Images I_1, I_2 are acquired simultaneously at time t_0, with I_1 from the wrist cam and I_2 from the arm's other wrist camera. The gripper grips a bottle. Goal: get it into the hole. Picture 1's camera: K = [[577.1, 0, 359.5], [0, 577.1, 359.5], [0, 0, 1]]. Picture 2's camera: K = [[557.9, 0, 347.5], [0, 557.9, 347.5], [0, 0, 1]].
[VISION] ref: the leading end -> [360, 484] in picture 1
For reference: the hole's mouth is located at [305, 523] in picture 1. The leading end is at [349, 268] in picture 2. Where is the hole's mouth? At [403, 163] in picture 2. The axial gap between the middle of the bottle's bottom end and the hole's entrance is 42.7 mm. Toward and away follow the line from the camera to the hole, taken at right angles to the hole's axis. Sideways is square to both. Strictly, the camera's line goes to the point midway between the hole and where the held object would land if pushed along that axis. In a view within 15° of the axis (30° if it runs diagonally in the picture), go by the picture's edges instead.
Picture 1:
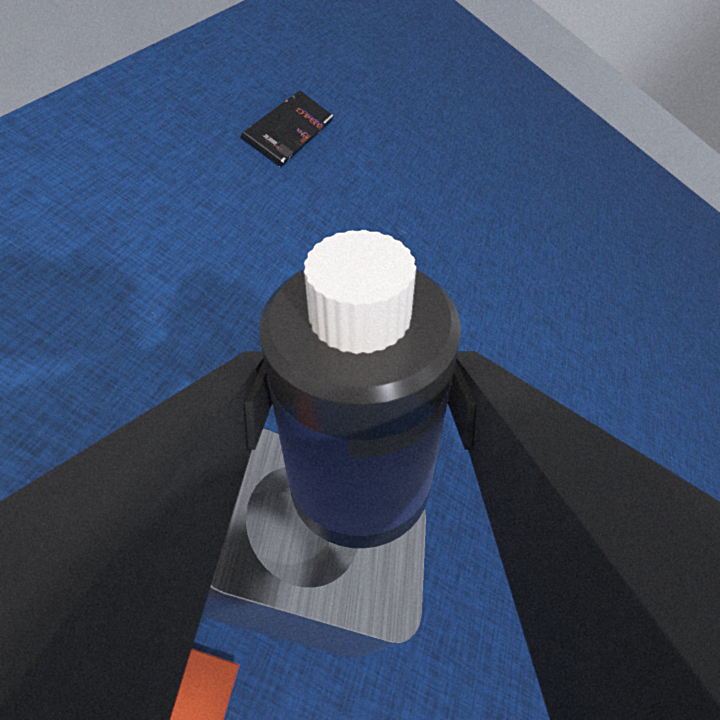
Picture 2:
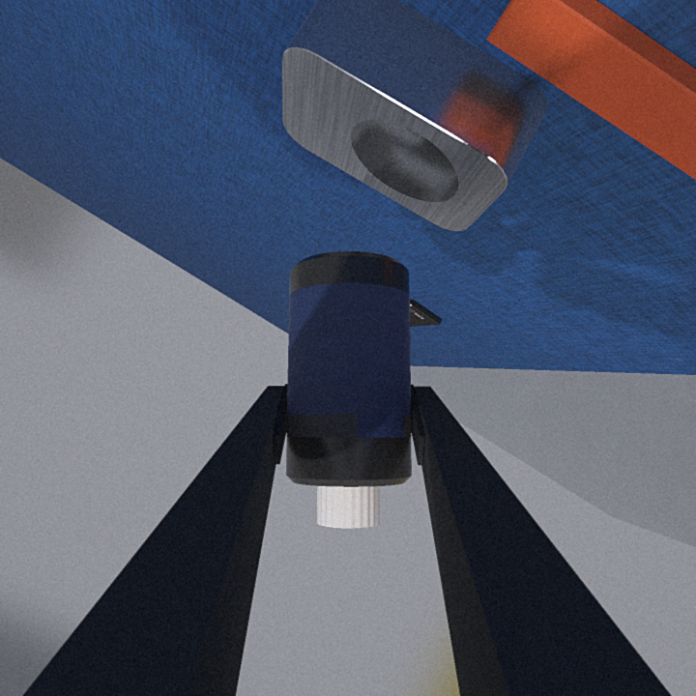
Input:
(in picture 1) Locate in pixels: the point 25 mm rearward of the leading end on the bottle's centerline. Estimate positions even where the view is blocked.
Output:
[360, 435]

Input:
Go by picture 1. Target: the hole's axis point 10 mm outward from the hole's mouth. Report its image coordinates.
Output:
[318, 512]

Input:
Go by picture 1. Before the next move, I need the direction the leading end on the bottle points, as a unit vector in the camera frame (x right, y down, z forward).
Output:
[0.00, 0.64, 0.77]

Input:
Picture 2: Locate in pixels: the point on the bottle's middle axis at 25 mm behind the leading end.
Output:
[349, 345]

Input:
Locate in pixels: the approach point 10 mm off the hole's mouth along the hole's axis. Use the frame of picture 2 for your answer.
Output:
[389, 187]

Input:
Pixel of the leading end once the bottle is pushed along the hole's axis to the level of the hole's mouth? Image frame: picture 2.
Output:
[411, 160]

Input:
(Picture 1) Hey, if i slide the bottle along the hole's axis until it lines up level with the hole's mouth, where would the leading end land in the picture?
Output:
[297, 534]

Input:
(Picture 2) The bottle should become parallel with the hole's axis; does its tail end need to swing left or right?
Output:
left

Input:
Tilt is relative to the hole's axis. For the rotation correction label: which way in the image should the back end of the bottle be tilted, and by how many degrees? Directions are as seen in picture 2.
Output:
Left, 29°

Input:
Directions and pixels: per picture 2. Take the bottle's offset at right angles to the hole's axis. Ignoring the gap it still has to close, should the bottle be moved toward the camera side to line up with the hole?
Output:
No
